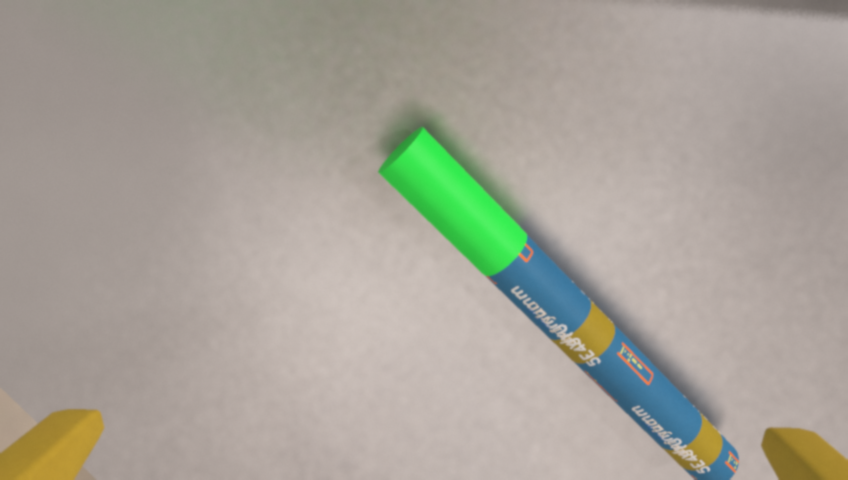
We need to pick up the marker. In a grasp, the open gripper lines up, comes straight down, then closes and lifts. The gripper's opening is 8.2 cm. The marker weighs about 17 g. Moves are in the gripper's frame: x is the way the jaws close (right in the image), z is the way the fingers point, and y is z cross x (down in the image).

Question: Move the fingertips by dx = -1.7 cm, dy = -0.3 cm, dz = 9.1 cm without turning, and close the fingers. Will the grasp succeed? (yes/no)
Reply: no
